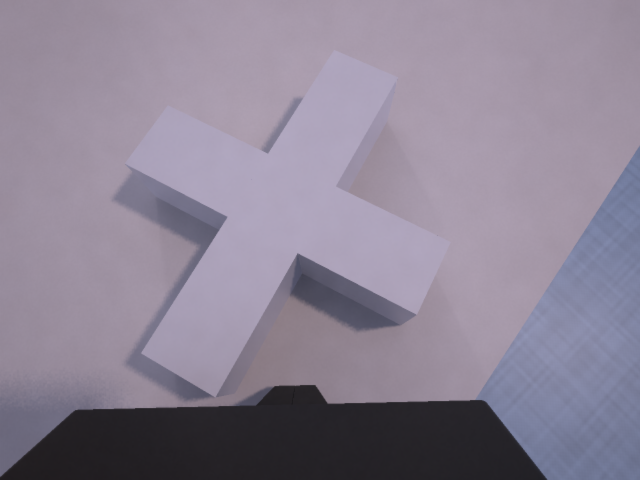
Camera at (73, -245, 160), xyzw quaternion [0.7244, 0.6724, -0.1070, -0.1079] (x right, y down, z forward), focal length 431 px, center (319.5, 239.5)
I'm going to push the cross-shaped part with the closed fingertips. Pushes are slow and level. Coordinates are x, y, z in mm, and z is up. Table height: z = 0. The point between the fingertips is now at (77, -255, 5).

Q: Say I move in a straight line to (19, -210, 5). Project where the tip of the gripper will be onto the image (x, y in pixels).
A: (404, 221)

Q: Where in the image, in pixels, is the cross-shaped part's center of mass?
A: (285, 216)

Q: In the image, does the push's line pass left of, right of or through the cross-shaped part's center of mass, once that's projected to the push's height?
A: Right of it

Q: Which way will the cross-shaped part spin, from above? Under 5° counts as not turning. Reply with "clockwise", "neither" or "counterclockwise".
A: counterclockwise

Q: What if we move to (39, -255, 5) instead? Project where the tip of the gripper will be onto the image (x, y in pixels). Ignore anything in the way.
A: (289, 281)
